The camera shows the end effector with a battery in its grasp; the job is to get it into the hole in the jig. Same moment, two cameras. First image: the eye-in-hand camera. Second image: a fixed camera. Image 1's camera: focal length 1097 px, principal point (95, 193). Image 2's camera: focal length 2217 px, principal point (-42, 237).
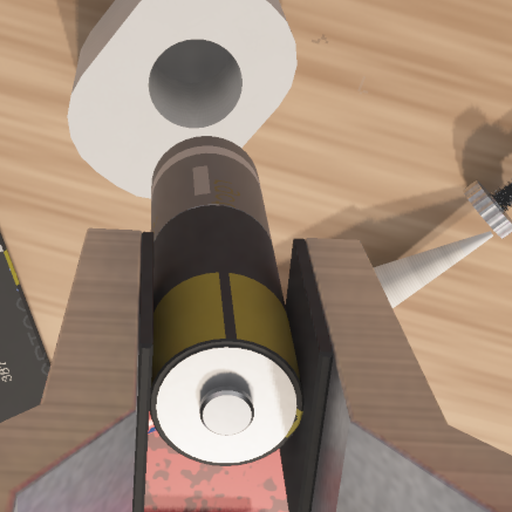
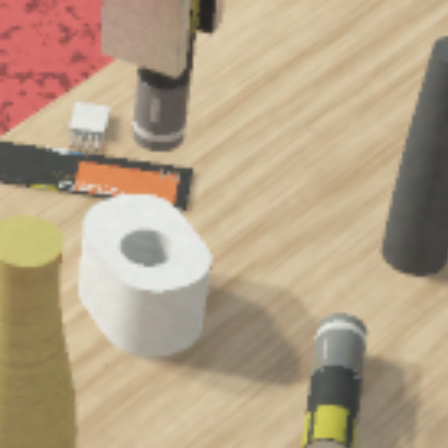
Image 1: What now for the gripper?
It's lined up and straight, so push it straight in.
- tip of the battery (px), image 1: (204, 184)
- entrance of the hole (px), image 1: (195, 84)
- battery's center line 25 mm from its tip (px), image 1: (213, 275)
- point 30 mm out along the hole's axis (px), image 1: (202, 152)
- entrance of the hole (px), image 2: (147, 247)
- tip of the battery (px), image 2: (158, 136)
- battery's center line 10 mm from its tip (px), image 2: (161, 107)
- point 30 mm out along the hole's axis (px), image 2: (155, 166)
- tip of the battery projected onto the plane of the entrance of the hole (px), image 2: (146, 247)
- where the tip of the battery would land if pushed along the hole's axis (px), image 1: (195, 85)
